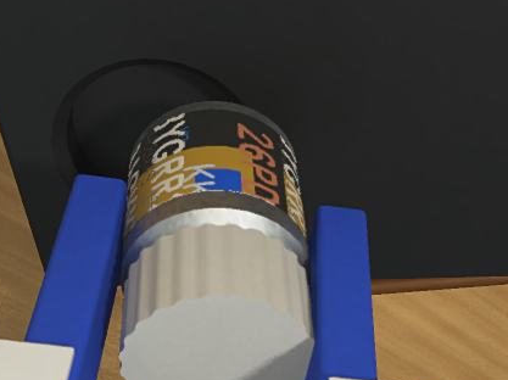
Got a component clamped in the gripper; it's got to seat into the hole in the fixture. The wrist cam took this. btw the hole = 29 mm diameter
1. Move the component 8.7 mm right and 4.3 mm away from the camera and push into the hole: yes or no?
No. That move goes the wrong way. Tilt the component's back end 4° left, pivoting on its leading end. Shift the component 8.7 mm left and 4.3 mm away from the camera. Then guide it straight in.
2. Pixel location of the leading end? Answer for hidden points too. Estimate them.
(213, 166)
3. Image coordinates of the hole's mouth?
(157, 155)
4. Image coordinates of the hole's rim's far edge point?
(151, 225)
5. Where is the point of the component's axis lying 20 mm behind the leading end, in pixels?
(216, 256)
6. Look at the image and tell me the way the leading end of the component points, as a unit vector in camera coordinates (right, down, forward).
[-0.06, -0.75, 0.66]
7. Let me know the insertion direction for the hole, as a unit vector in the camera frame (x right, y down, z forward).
[0.00, -0.74, 0.67]
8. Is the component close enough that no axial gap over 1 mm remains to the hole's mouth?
No
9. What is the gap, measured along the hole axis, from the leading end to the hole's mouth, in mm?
6.8 mm
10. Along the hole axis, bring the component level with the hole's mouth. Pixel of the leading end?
(215, 140)
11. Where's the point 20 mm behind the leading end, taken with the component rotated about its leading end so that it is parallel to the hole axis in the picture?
(206, 256)
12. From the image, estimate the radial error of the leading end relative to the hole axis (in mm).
9.7 mm
